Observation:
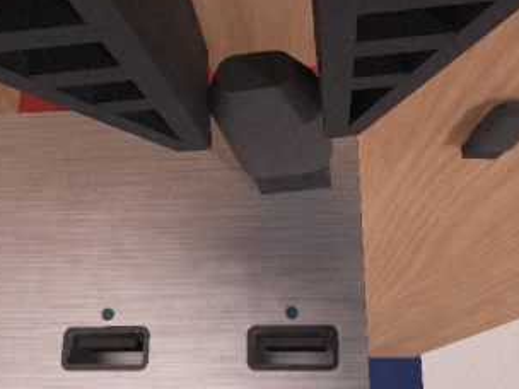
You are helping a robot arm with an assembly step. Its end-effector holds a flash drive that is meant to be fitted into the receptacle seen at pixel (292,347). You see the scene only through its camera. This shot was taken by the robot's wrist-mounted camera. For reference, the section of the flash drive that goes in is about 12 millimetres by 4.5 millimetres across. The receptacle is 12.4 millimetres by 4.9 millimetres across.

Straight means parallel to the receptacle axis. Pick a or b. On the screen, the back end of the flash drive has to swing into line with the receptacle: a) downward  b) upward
a
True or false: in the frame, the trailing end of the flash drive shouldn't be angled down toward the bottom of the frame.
False
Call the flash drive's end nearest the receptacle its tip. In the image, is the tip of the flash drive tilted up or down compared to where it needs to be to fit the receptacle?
down
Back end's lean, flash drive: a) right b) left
b
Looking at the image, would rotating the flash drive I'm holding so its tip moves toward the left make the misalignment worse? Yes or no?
No
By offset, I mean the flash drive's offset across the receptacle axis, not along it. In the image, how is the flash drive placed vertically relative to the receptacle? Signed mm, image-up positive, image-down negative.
+27 mm
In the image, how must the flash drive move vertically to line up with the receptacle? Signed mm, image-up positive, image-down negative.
-27 mm
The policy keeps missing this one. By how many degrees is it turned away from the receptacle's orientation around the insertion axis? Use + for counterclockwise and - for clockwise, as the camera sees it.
3.9°
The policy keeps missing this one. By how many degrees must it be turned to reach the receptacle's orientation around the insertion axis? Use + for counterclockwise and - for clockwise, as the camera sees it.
-3.9°
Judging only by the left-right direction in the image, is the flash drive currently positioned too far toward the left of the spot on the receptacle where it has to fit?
No
